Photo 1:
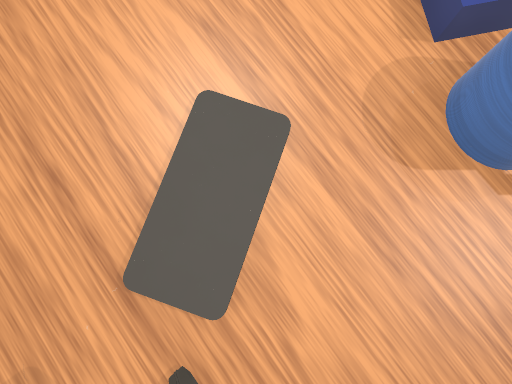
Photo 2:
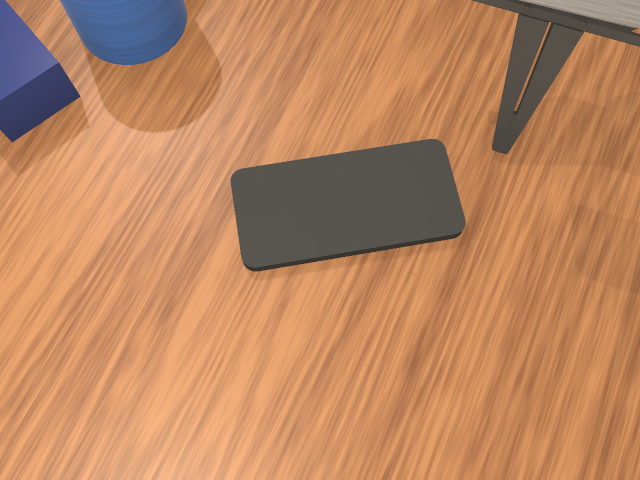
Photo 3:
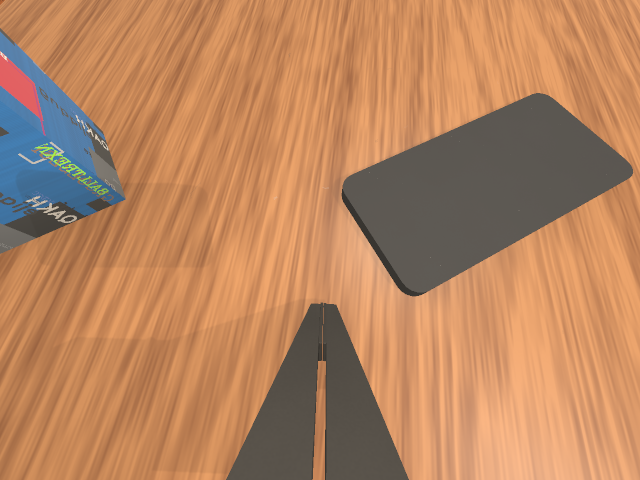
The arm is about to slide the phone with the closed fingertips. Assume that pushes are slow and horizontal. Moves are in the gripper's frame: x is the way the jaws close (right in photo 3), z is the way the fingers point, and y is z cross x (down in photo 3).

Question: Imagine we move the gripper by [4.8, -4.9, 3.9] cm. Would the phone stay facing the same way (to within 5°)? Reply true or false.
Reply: false

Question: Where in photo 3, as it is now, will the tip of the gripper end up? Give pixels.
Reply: [415, 195]

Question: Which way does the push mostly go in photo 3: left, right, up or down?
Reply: up

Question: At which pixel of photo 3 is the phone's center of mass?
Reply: [484, 181]
